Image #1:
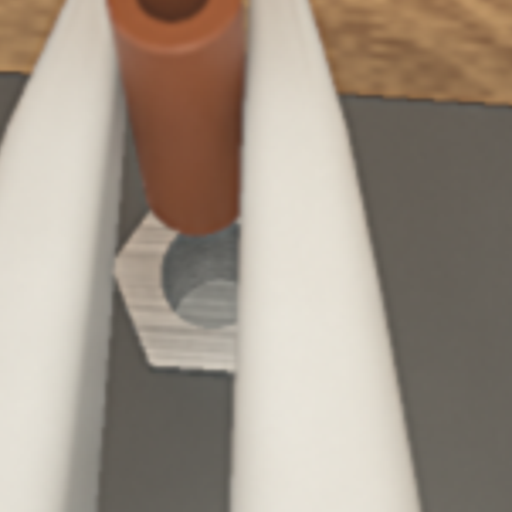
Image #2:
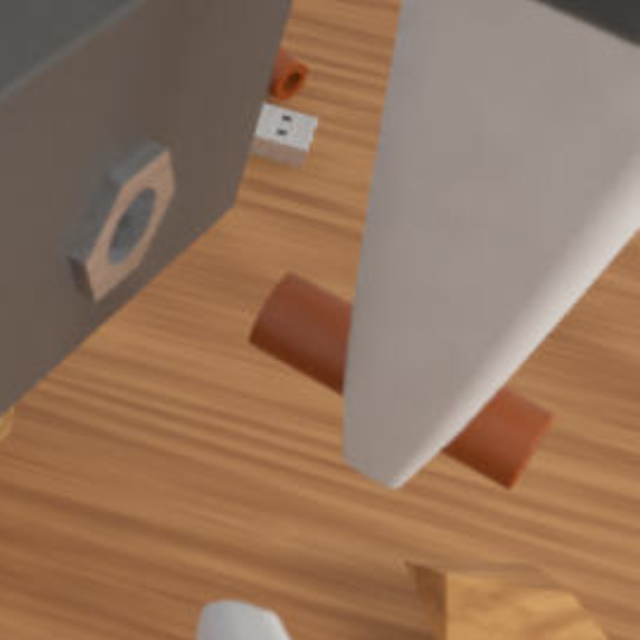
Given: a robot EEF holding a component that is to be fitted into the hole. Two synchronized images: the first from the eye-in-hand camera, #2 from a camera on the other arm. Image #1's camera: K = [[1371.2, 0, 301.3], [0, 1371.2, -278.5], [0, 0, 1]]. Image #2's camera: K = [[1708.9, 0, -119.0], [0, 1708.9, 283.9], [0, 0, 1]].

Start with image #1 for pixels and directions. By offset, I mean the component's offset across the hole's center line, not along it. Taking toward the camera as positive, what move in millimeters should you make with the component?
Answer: 1.9 mm

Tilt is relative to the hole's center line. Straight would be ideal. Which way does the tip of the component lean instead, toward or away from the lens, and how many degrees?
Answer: Toward the lens, 3°

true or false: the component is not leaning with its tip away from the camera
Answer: true

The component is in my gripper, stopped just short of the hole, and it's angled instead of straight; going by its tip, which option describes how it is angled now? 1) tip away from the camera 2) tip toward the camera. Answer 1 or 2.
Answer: 2
